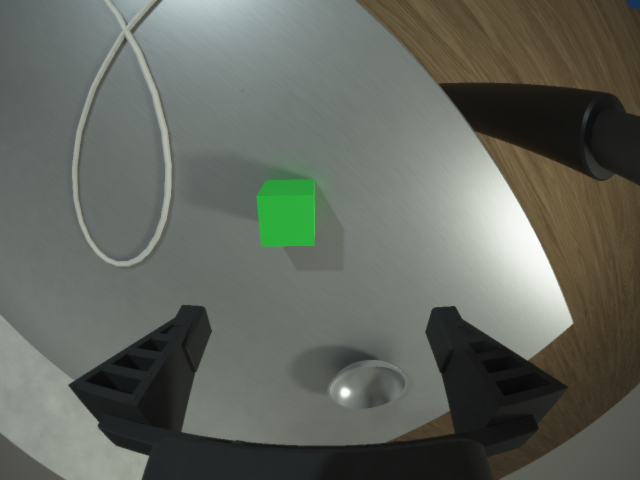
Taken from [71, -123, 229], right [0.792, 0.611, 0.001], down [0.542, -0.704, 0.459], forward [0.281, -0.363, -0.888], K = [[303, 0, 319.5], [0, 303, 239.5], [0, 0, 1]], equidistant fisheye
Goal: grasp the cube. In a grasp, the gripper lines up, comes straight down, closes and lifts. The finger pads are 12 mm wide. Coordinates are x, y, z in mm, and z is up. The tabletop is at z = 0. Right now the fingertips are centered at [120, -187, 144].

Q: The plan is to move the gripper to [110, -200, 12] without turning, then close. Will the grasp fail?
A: No.

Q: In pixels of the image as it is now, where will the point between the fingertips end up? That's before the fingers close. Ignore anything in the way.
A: [298, 207]

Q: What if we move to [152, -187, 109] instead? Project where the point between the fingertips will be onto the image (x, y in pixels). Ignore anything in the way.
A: [369, 305]

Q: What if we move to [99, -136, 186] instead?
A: [400, 264]
